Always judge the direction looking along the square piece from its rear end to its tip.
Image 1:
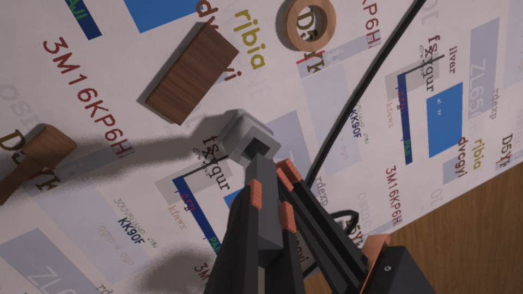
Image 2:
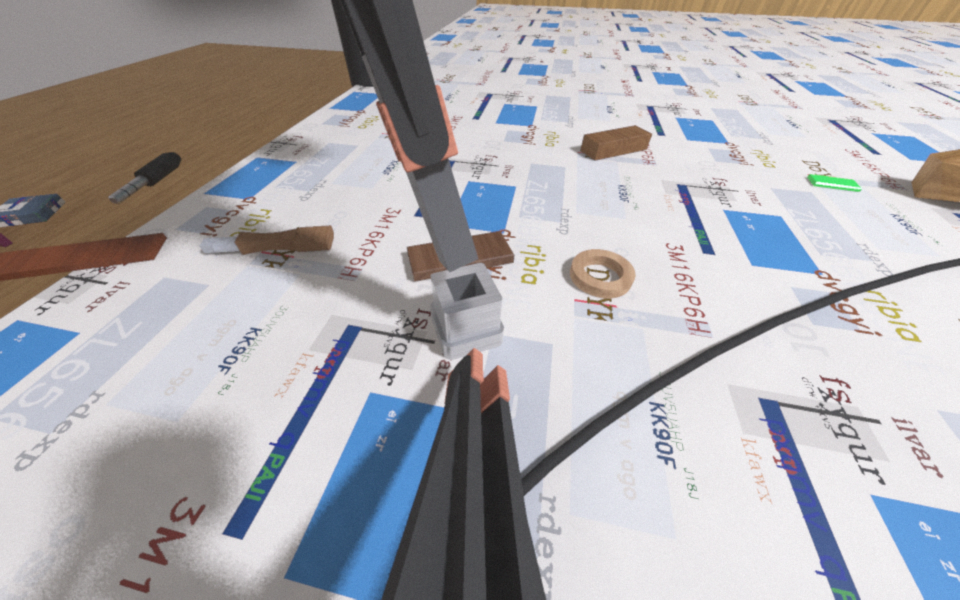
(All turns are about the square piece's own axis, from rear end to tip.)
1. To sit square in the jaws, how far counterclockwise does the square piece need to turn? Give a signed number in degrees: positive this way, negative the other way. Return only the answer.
-7
